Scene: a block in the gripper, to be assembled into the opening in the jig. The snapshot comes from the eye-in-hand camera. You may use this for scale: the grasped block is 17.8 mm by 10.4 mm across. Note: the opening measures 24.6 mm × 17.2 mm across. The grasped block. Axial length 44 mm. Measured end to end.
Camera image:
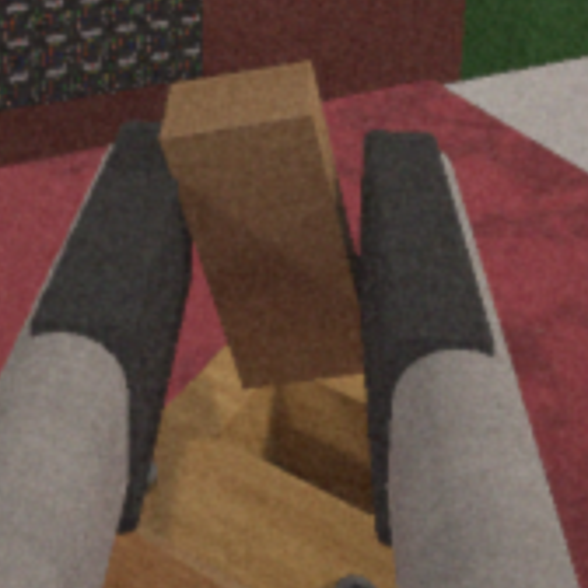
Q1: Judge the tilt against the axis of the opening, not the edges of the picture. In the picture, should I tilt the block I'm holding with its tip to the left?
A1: Yes
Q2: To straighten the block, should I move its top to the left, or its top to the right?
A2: Top to the right
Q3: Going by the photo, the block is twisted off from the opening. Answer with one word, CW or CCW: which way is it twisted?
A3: CCW
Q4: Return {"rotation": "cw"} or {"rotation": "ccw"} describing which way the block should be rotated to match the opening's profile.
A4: {"rotation": "cw"}
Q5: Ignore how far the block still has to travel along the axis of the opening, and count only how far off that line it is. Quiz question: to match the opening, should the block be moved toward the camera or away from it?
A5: Away from it
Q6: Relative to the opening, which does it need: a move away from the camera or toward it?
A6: away
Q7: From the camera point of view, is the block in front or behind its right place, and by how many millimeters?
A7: In front, 1.4 mm
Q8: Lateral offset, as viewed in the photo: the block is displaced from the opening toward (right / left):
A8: Left
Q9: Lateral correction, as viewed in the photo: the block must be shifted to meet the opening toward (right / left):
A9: Right
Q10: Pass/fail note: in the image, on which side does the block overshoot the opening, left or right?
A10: Left
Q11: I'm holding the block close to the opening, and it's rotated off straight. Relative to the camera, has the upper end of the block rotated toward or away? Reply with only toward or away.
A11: toward
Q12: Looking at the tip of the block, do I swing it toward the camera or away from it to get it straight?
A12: Toward
